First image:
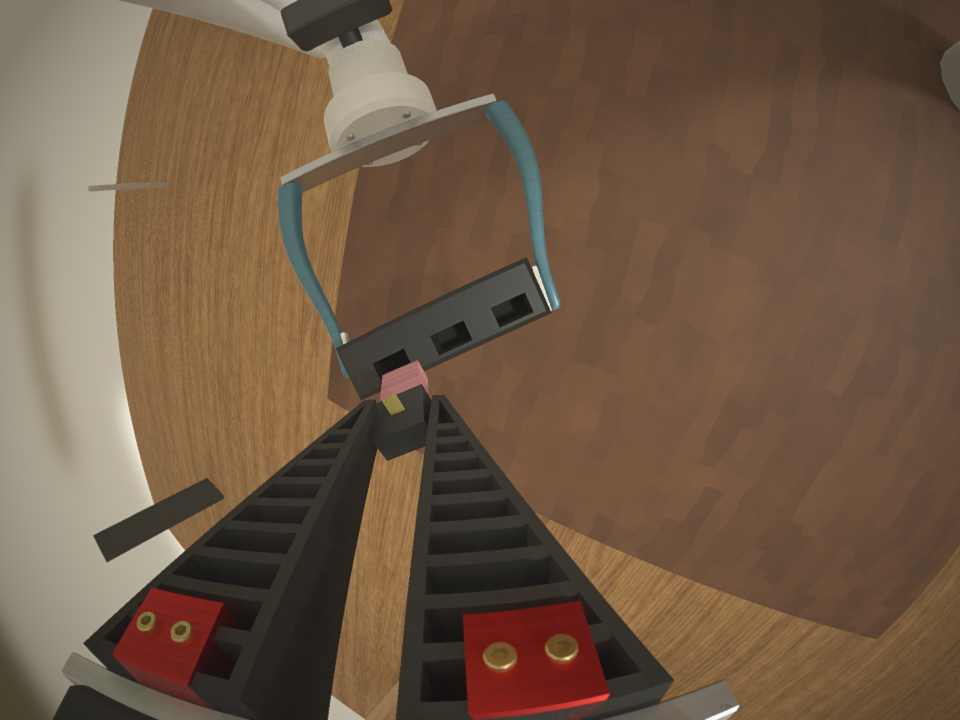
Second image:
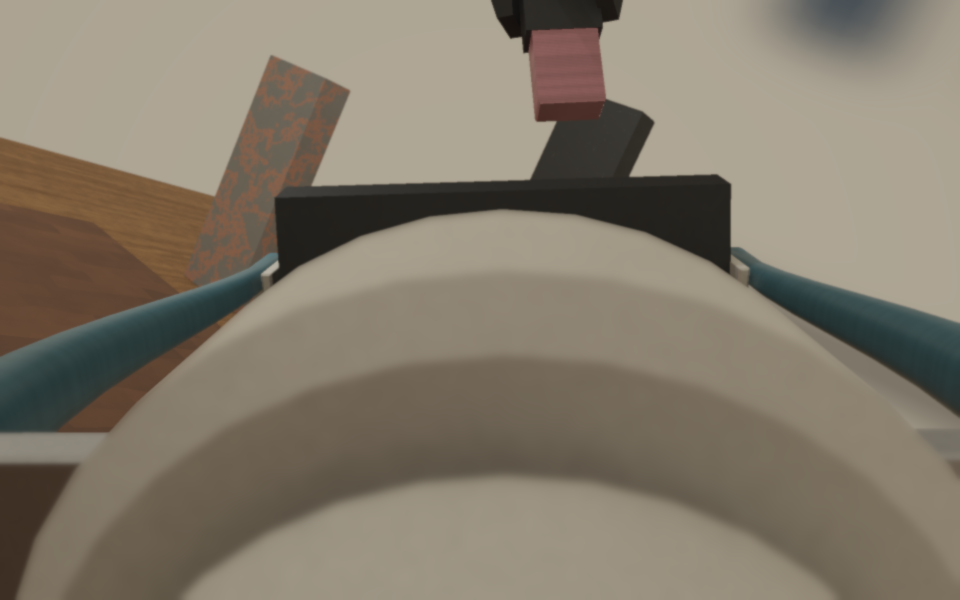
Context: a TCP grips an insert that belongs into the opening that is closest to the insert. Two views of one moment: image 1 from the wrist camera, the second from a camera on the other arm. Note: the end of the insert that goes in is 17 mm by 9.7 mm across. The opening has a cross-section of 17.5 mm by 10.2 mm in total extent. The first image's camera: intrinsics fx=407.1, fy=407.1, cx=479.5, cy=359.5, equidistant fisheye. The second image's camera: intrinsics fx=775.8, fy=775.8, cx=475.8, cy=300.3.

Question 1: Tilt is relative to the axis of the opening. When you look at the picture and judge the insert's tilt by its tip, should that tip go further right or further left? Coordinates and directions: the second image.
The tip should go further left.
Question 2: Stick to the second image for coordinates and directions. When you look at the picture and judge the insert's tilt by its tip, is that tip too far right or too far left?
The tip is too far right.
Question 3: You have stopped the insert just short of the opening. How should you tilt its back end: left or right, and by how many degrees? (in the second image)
Right, 5°
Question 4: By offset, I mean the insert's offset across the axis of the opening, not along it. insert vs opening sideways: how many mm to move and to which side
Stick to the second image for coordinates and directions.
9.2 mm, right
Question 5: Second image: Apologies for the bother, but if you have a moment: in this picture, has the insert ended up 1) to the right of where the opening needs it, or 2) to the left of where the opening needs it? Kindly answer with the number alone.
2
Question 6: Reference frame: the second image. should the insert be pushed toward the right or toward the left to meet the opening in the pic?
toward the right
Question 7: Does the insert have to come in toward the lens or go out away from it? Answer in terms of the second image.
in
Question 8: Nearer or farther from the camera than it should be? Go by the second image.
farther
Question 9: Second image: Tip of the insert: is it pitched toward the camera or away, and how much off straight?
Toward, 22°
